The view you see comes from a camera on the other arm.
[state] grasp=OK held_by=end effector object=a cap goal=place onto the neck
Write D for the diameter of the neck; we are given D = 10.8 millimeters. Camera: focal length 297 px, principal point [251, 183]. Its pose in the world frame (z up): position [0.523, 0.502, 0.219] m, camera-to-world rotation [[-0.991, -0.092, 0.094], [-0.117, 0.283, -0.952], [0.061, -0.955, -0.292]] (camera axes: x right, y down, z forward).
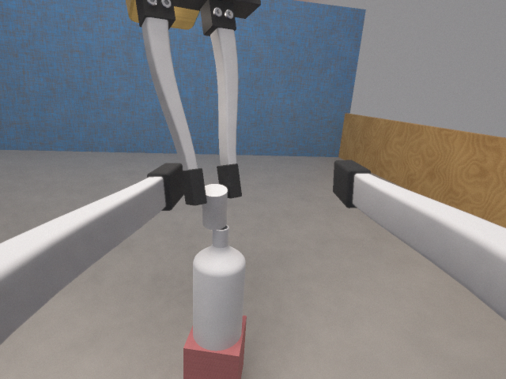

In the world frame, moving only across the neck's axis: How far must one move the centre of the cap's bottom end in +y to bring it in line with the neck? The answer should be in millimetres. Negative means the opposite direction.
+1.3
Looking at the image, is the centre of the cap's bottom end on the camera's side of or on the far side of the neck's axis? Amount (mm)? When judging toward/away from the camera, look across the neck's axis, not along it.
2.2 mm to the far side
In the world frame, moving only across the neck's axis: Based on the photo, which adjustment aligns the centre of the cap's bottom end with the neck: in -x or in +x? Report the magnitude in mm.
4.5 mm -x
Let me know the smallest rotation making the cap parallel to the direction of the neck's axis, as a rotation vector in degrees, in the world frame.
[11, 1, 0]
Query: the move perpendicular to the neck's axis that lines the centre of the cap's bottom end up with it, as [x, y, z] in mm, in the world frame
[-4.5, 1.3, 0.0]
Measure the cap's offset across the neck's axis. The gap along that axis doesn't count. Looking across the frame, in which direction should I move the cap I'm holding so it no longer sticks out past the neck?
To the right.
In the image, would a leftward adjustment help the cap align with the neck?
No
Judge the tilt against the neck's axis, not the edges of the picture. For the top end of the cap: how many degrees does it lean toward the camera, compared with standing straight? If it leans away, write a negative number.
+11°
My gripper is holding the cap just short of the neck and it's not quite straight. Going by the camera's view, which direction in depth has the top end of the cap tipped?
Toward the camera
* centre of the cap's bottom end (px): [214, 223]
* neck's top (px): [220, 226]
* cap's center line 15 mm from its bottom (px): [214, 203]
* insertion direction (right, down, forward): [-0.06, 0.95, 0.29]
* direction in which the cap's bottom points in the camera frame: [-0.06, 0.88, 0.47]
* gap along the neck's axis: 1.7 mm
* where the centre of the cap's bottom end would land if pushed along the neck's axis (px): [214, 225]
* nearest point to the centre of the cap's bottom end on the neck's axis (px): [220, 224]
